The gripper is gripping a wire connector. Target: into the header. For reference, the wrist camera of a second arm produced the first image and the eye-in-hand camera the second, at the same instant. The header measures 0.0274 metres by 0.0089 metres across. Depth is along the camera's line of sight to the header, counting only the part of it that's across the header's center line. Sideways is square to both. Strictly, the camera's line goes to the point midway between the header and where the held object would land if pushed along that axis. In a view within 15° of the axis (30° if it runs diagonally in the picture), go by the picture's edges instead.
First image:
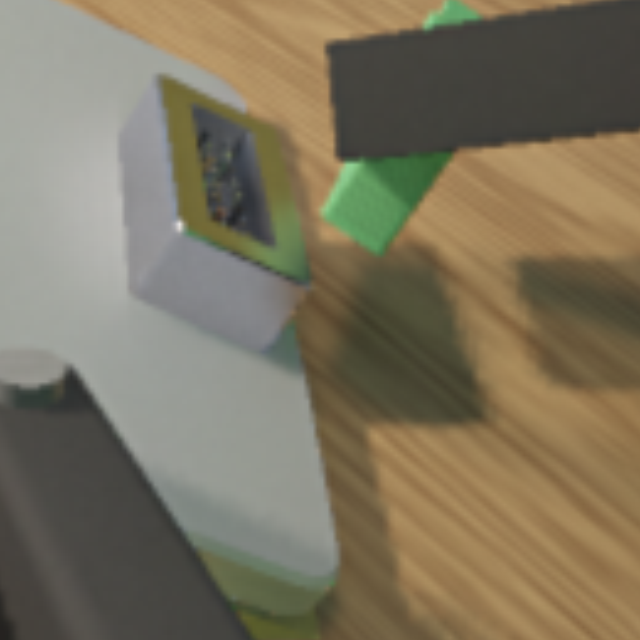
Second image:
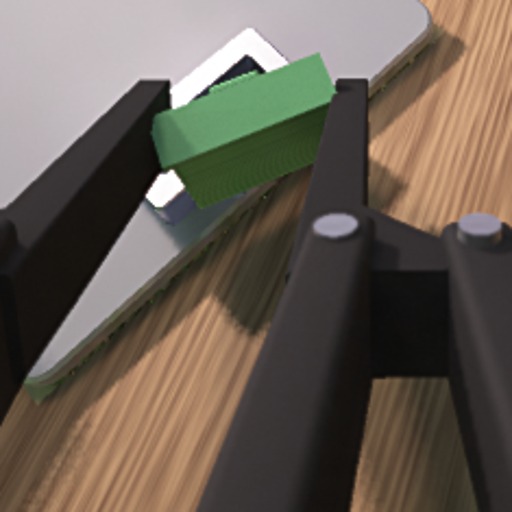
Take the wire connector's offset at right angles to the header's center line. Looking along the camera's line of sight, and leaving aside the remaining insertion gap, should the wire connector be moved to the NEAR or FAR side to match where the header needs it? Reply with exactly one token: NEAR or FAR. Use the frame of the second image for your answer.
FAR

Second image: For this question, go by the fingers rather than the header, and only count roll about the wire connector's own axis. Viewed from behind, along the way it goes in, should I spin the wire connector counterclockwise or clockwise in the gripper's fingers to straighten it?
clockwise

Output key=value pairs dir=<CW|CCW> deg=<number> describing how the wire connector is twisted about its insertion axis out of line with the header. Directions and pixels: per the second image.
dir=CW deg=22

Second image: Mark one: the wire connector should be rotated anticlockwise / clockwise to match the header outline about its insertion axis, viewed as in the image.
anticlockwise

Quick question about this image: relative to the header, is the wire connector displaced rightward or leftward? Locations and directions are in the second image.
It's displaced rightward.
